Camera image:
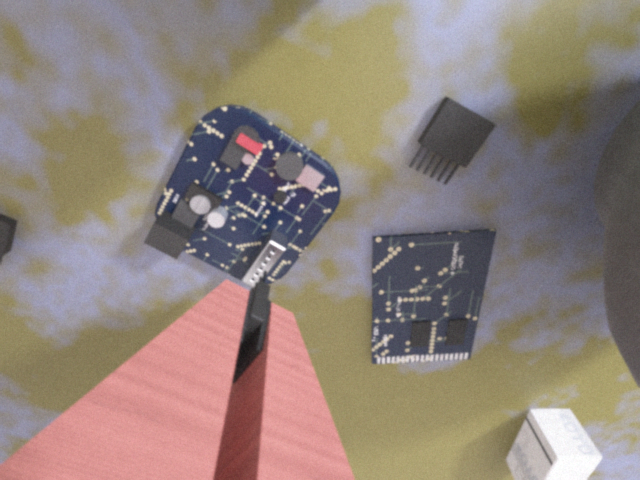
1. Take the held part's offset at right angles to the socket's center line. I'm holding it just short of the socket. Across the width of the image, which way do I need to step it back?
To the right.

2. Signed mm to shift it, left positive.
-1 mm

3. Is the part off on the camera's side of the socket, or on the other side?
the other side

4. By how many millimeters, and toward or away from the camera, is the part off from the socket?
3 mm away from the camera.

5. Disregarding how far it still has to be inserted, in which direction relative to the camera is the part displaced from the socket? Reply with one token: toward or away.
away
